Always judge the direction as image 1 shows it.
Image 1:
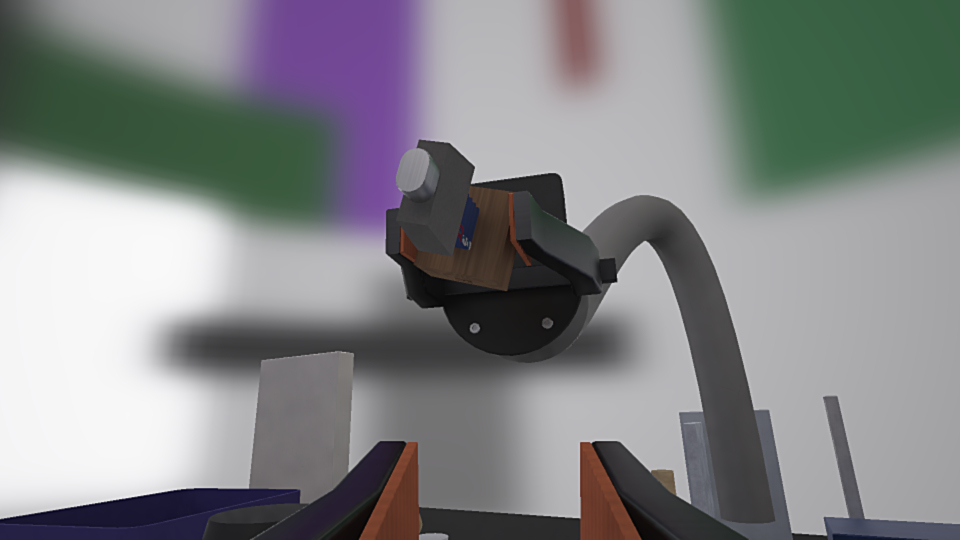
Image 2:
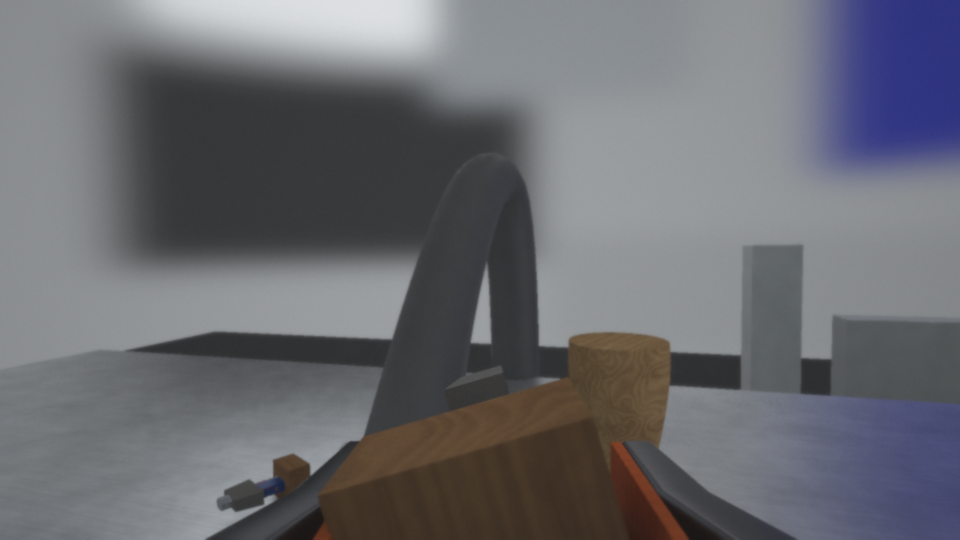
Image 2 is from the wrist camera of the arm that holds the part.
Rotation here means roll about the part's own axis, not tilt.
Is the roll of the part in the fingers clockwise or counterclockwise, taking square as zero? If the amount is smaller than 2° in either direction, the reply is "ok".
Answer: Clockwise
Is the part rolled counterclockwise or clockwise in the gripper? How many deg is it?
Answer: Clockwise, 16°
